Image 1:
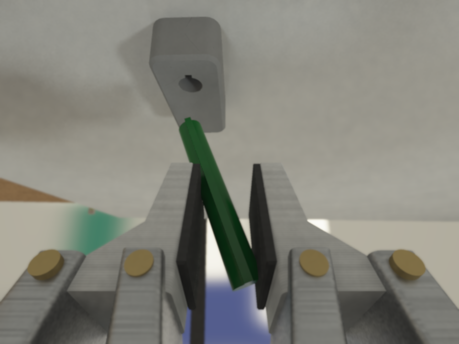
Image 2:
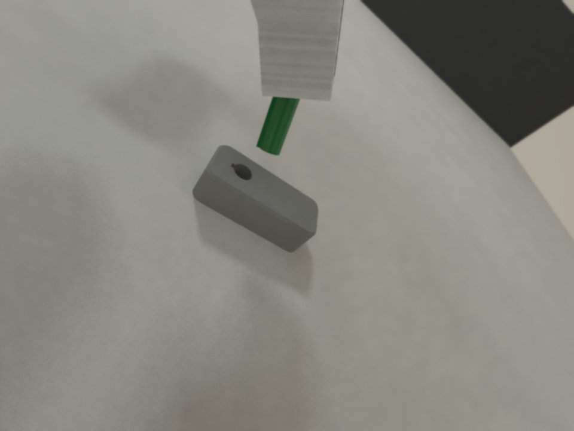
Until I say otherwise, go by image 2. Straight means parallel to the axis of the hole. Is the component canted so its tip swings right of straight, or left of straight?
Right

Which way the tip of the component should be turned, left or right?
It should be turned to the left.

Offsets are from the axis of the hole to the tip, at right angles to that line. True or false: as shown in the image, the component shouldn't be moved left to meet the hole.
False

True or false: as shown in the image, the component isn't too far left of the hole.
True

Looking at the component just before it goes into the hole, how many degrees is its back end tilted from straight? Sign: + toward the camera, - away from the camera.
-19°

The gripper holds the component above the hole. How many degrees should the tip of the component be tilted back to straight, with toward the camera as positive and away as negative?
-19°

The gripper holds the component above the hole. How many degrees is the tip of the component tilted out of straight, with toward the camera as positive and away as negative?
+19°
